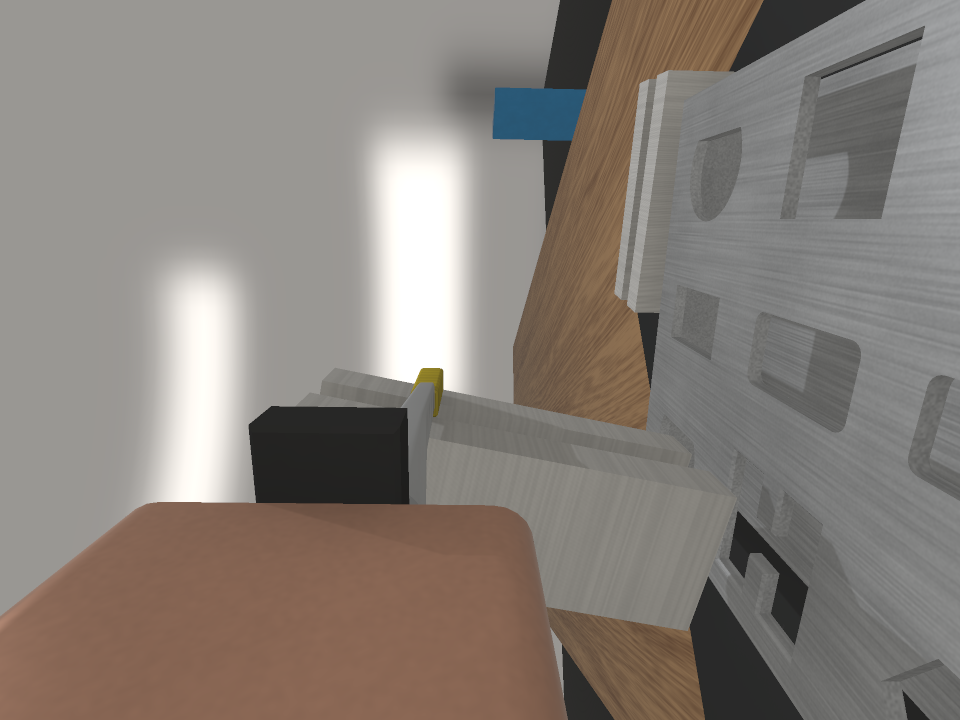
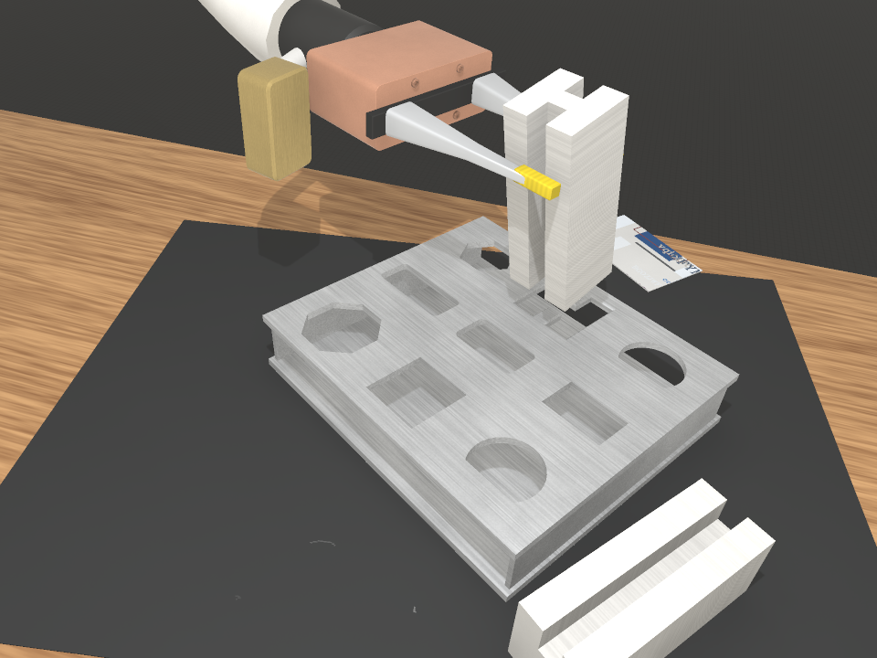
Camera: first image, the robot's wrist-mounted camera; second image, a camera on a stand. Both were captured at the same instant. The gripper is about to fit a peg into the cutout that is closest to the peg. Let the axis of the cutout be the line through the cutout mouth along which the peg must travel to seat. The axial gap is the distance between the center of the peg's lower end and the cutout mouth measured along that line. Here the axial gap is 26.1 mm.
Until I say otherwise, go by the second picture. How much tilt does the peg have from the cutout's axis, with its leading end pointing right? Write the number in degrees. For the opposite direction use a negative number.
6

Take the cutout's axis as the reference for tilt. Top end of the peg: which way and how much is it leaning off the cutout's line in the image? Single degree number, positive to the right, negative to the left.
-6°

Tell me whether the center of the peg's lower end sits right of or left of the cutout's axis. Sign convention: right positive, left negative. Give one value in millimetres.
-5

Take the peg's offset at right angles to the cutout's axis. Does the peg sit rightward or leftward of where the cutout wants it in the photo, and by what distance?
Leftward, 5 mm

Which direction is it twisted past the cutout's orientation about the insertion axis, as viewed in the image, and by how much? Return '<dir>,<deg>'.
counterclockwise,2

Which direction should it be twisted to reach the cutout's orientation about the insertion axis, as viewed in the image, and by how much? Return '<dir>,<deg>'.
clockwise,2

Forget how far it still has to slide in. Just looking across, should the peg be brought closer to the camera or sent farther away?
farther away

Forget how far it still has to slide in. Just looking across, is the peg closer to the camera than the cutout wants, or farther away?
closer

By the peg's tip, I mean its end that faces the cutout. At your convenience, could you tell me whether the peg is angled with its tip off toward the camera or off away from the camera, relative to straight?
Away

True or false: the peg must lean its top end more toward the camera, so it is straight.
False
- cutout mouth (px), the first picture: [759, 545]
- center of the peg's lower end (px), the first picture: [679, 523]
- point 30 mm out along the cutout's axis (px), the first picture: [663, 544]
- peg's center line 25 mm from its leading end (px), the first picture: [600, 508]
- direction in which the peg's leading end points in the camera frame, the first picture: [0.98, 0.20, 0.07]
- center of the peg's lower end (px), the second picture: [560, 274]
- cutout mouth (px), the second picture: [563, 305]
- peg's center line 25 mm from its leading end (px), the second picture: [561, 242]
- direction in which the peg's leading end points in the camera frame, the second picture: [0.10, 0.66, 0.74]
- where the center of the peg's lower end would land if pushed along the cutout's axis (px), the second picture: [553, 310]
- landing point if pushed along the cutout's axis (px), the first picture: [764, 523]
